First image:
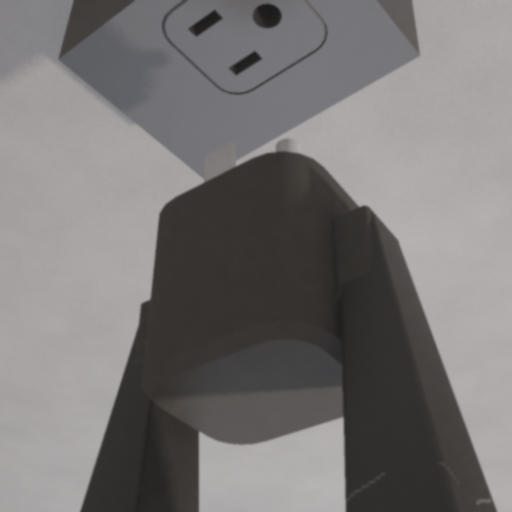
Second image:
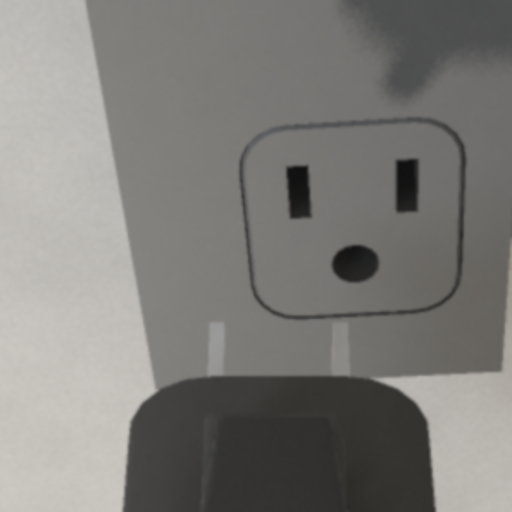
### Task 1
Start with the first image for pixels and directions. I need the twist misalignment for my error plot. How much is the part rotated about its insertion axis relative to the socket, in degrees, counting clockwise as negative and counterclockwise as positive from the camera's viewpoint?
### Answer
-4.0°
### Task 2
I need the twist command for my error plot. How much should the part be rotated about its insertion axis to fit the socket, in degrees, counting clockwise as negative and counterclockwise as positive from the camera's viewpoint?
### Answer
4.0°
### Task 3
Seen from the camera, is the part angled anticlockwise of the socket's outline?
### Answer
No
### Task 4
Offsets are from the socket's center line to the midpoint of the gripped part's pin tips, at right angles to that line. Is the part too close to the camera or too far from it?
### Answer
Too far
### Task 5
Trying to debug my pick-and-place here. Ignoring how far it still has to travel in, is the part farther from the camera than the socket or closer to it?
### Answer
Farther
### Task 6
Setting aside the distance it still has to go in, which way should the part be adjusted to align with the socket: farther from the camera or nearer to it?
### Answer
Nearer
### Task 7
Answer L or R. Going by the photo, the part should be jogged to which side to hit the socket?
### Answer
L
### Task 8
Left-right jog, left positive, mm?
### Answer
4.5 mm
